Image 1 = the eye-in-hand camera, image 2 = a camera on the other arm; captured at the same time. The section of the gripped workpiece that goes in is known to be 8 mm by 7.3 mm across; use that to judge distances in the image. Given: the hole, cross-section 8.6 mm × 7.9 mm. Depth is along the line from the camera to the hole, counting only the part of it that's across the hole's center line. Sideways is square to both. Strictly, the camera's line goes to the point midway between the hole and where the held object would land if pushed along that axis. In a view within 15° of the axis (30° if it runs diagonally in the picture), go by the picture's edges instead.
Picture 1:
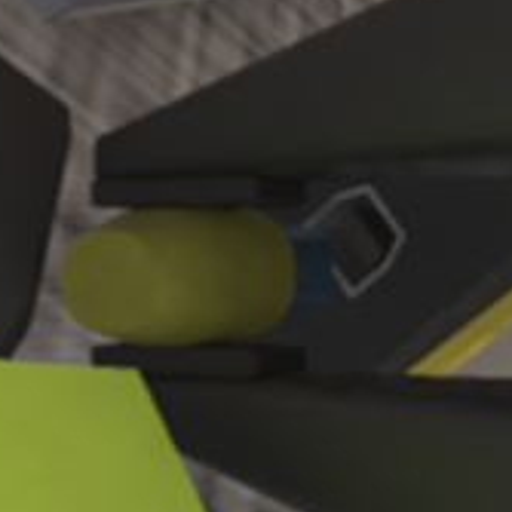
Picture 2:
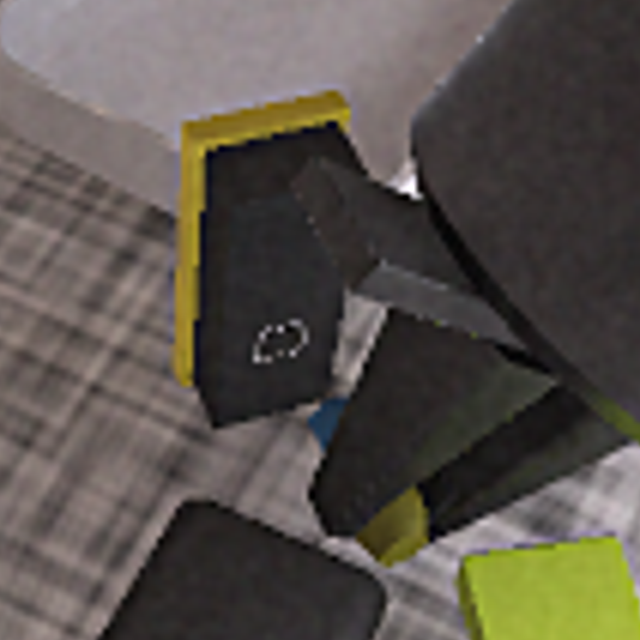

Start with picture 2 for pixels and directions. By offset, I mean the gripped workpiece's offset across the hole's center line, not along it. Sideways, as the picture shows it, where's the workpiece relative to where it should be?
Too far right
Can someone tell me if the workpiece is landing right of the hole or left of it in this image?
It's landing right of it.
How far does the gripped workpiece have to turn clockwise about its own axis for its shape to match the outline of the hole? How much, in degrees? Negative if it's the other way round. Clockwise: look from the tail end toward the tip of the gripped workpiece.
-37
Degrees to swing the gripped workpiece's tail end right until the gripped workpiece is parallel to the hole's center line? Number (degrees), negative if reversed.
0
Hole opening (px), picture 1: (356, 236)
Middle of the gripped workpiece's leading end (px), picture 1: (299, 266)
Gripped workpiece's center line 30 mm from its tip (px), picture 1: (109, 281)
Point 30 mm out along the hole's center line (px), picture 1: (201, 243)
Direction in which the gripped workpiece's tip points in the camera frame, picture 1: [0.56, -0.04, 0.82]
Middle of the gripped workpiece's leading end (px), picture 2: (334, 408)
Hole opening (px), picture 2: (279, 341)
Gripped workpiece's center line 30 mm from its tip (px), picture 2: (401, 549)
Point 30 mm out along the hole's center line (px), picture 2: (342, 474)
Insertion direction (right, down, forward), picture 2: [-0.31, -0.82, 0.49]
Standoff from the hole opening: 1.72 cm
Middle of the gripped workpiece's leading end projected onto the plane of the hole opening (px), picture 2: (298, 334)
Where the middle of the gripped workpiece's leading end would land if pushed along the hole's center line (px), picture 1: (379, 260)
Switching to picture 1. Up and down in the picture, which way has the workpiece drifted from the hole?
Down
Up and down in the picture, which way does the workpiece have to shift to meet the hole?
Up
